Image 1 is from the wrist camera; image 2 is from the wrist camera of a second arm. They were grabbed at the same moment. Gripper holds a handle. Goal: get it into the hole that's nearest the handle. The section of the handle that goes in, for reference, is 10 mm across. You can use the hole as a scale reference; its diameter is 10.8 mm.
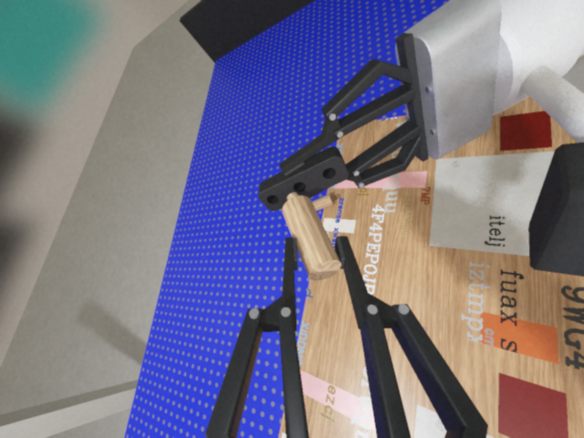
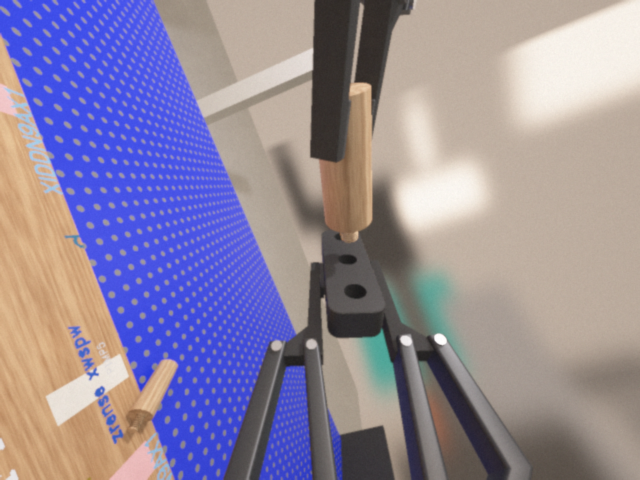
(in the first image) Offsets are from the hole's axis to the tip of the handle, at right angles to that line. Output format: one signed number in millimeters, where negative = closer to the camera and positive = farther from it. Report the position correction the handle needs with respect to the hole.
-1.5
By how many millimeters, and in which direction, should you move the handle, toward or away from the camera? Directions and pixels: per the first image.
1.5 mm toward the camera
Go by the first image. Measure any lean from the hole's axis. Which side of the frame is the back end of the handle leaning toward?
Right
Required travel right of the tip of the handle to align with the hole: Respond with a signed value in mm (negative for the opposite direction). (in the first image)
6.5
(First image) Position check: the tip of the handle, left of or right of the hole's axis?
Left
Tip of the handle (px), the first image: [292, 197]
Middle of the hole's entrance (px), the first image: [299, 187]
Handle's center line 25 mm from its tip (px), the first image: [301, 217]
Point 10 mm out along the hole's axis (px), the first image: [300, 194]
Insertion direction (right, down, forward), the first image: [-0.02, -0.73, 0.68]
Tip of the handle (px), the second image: [349, 237]
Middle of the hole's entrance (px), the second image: [347, 259]
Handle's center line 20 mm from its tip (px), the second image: [347, 208]
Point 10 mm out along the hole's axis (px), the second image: [348, 244]
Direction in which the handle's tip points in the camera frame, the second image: [0.13, 0.73, 0.68]
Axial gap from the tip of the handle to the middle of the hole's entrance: 10.6 mm
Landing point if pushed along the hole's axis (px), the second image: [348, 253]
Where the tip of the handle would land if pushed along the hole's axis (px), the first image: [292, 189]
